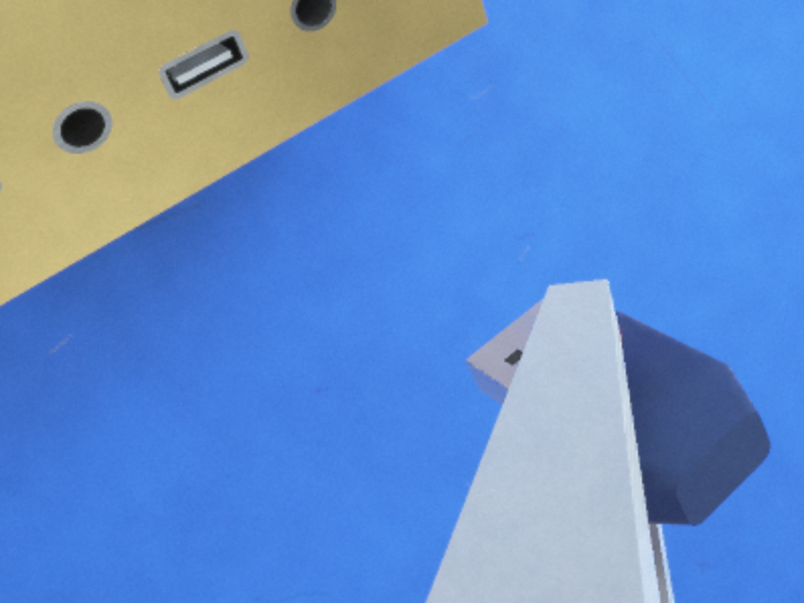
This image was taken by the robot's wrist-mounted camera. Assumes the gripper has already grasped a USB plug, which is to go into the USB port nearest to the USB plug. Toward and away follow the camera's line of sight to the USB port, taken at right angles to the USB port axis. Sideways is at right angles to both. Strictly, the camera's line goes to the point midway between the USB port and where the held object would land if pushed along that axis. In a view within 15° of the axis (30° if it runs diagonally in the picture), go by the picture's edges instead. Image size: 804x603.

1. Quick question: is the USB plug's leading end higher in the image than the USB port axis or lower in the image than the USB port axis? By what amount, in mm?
3.0 mm lower

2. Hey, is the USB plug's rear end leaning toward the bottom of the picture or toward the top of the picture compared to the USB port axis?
Up

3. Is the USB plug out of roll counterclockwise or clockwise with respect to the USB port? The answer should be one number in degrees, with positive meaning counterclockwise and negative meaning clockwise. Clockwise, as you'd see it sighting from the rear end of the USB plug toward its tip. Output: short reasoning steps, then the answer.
Across its tip, its midline runs from (471, 375) to (555, 308)
Matched to the USB port, that would run from (470, 374) to (555, 309)
So it's rolled about 2° counterclockwise
Answer: 2

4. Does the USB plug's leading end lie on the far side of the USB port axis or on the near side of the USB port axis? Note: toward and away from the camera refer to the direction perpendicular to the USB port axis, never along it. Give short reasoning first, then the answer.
Tip at (514, 341), USB port at (204, 64)
Gap along the axis ≈ 89.9 mm
Pushed straight in, it lands at (185, 73)
Its miss has a component of 7.5 px to the near side
Scale that way ≈ 5.46 px/mm
Offset = 7.5 / 5.46 = 1.4 mm
Answer: Near side

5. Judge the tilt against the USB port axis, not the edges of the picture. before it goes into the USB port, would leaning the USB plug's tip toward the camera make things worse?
no

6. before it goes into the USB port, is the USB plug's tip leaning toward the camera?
no

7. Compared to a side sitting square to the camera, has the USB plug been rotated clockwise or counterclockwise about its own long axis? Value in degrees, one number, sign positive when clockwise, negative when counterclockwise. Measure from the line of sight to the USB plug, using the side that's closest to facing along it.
26
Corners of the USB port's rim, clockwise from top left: (164, 70), (233, 34), (243, 58), (175, 94)
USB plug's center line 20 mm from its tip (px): (621, 405)
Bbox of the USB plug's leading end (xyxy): [463, 293, 562, 390]
